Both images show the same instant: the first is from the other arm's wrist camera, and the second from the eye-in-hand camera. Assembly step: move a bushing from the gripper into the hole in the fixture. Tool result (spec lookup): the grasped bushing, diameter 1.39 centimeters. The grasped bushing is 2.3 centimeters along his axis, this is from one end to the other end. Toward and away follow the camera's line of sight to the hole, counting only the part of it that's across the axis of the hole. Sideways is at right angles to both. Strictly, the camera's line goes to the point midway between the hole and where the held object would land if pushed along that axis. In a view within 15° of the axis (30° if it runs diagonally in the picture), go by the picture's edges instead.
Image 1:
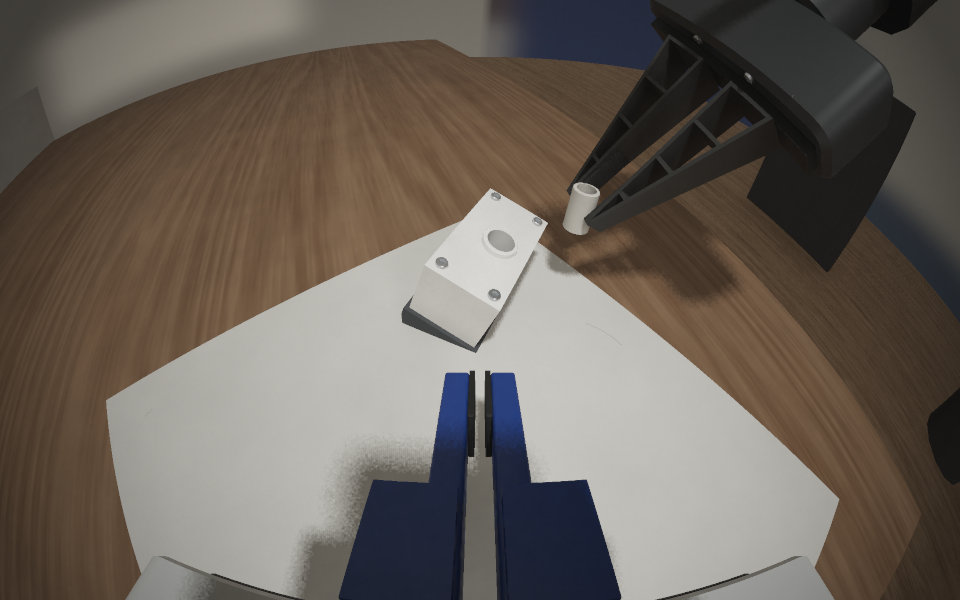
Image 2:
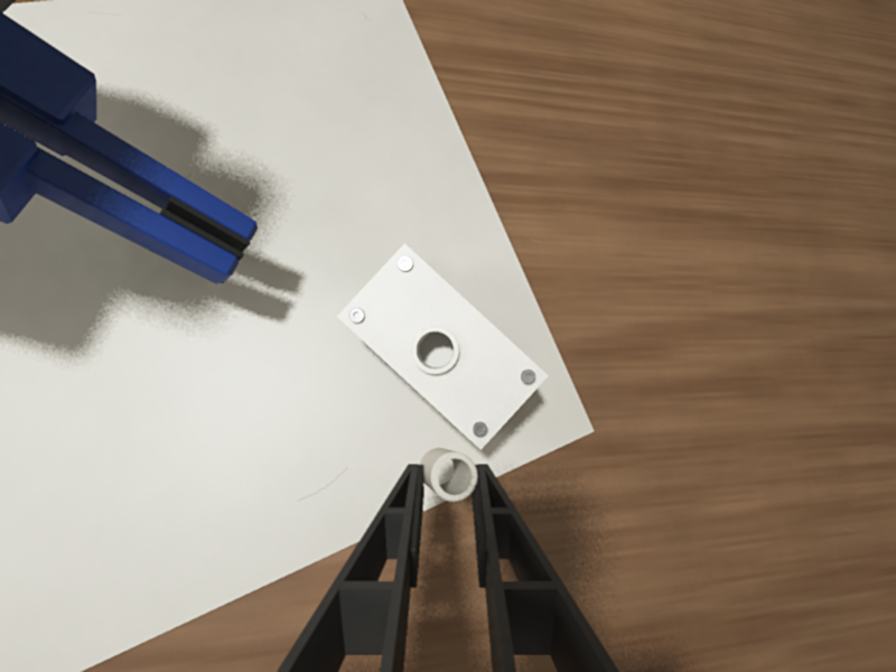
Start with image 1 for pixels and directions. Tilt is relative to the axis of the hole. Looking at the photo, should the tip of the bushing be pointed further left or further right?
It should be pointed further left.
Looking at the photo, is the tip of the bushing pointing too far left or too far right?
It's pointing too far right.
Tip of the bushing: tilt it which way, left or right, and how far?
16.1° to the left
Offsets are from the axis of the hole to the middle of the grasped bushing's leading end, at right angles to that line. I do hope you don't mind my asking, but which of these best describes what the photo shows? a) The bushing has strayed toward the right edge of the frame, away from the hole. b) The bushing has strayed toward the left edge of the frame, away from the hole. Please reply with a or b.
a
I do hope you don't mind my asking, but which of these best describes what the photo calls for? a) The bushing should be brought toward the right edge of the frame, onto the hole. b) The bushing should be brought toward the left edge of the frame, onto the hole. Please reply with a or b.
b
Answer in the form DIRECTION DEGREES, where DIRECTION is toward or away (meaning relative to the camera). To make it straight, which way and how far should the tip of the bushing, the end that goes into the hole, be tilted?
away 2.2
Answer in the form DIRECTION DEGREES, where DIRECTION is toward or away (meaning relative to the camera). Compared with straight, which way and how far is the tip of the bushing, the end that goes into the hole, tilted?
toward 2.2
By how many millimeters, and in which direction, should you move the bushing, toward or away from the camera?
30.0 mm toward the camera
